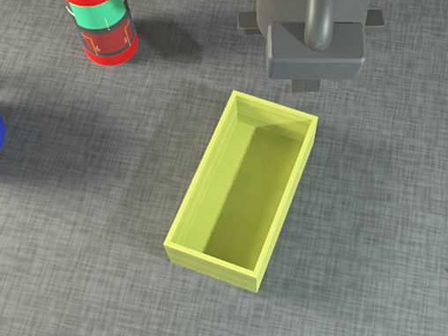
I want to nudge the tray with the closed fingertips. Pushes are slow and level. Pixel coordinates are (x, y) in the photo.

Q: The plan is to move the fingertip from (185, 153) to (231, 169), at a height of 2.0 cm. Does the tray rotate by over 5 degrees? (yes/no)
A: yes
